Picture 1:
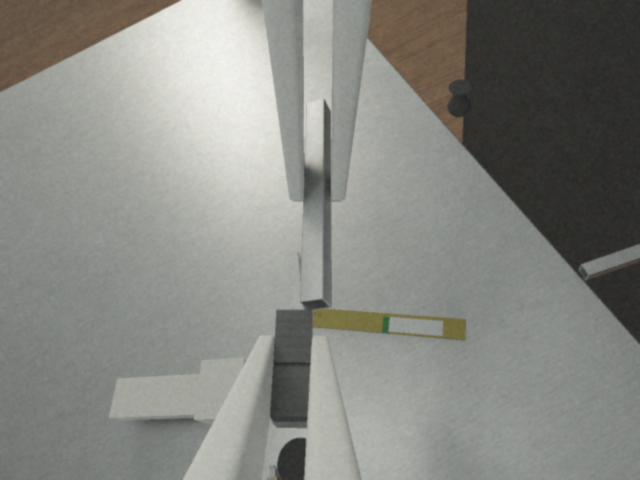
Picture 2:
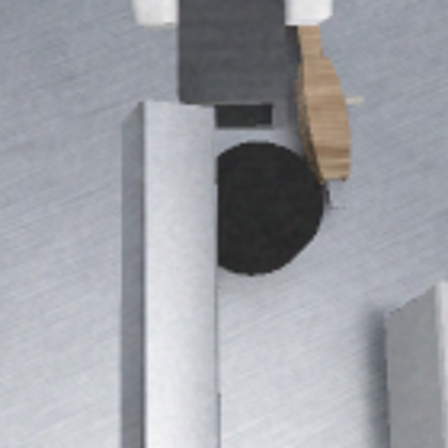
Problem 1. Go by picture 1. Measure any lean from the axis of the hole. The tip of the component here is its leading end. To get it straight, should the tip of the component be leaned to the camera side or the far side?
Lean it 2° to the camera side.
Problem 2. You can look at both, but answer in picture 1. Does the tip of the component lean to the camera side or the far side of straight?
It leans to the far side, by 2°.
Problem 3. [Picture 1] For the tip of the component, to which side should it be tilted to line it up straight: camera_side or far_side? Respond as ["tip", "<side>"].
["tip", "camera_side"]
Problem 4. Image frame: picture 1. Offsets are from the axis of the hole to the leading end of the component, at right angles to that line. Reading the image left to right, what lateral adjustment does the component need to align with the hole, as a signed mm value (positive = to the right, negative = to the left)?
-8 mm
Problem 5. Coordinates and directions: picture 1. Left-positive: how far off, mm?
-8 mm
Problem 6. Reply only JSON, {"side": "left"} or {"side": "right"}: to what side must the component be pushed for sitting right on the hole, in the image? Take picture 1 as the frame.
{"side": "left"}
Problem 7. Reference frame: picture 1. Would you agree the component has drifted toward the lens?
Yes
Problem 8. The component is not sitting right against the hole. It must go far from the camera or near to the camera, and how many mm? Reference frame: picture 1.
Far from the camera, by 8 mm.
